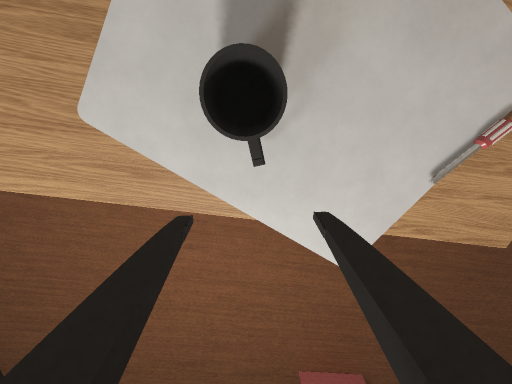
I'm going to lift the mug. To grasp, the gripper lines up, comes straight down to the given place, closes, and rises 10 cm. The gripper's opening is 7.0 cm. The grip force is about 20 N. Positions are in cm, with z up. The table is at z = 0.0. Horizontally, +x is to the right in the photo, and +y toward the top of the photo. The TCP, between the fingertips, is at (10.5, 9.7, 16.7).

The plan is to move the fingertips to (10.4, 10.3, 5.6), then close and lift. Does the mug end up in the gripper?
Yes

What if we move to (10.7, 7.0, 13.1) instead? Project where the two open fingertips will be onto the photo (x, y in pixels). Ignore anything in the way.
(211, 224) and (299, 222)

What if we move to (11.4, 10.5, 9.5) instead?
(223, 168) and (301, 166)
